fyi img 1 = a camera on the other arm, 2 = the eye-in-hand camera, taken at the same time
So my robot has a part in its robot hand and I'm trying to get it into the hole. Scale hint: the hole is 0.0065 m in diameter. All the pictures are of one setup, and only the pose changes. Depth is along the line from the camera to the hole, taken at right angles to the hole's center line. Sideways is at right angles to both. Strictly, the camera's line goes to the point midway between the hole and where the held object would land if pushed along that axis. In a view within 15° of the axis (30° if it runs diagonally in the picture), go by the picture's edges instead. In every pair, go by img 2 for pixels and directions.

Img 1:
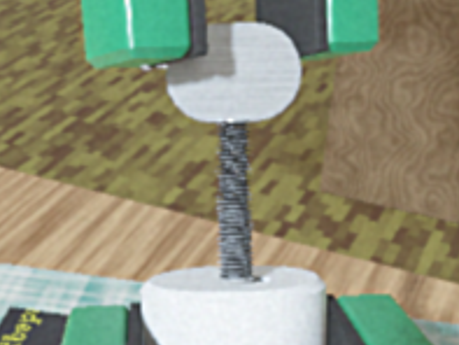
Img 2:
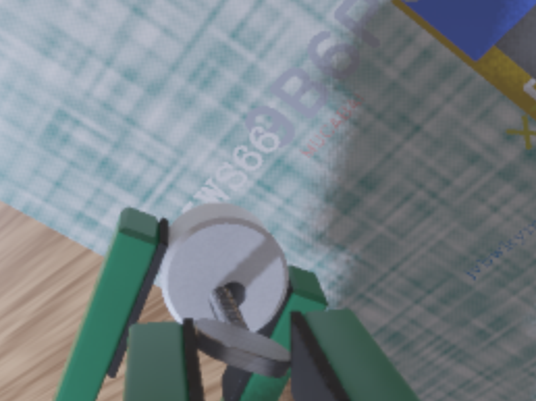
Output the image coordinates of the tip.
x=220, y=298
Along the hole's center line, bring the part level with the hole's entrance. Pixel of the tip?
x=220, y=297

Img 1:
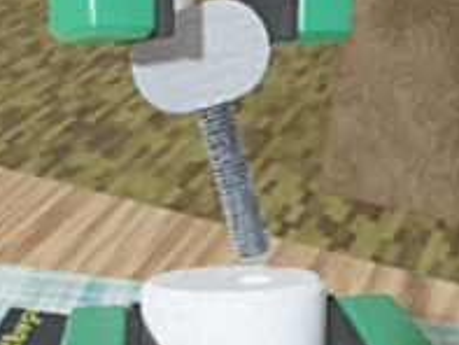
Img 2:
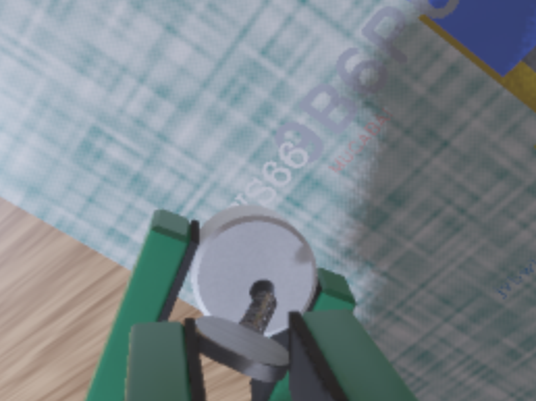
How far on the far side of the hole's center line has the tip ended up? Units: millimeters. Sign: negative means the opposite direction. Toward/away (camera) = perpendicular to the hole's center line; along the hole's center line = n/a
1.3
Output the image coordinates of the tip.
x=265, y=302
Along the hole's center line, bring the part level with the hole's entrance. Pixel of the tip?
x=262, y=298

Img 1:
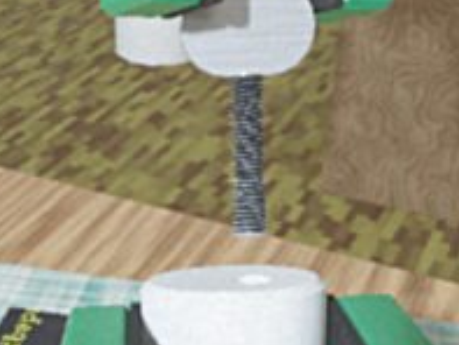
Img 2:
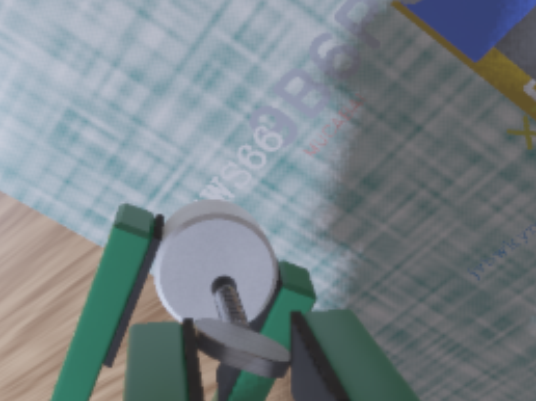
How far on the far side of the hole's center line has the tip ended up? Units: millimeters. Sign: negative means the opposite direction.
0.0
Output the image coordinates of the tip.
x=226, y=297
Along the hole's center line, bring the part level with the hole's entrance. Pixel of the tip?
x=223, y=288

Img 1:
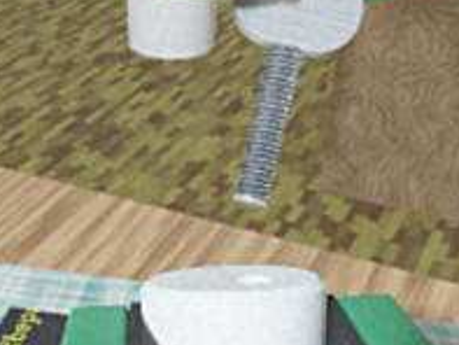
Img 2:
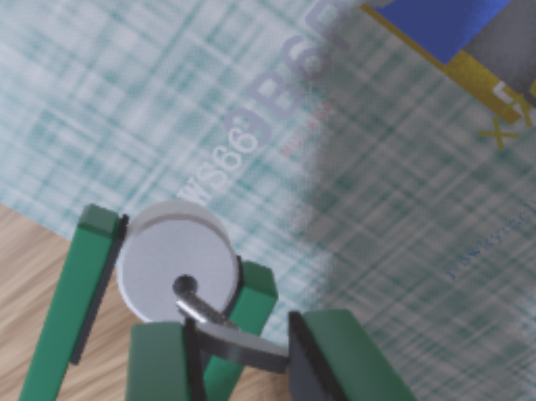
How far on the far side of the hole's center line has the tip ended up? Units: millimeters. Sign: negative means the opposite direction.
0.2
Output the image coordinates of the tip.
x=187, y=303
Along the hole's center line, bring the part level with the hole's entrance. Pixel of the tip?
x=185, y=287

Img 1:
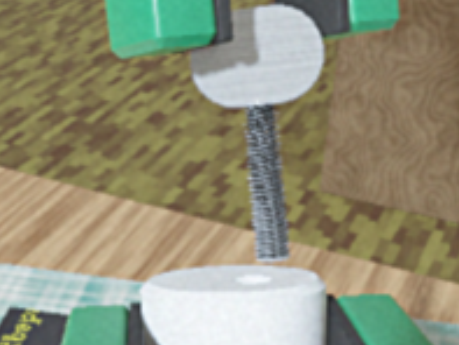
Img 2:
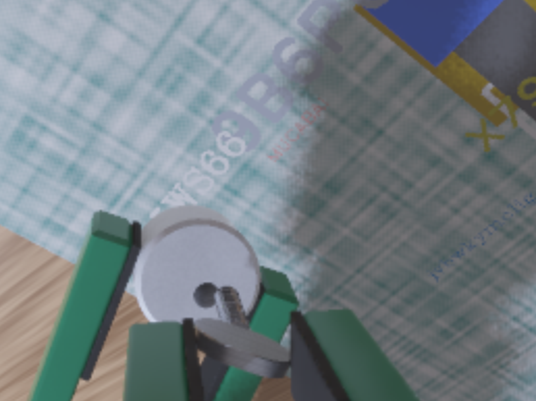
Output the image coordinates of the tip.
x=226, y=297
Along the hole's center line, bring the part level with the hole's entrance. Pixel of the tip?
x=224, y=293
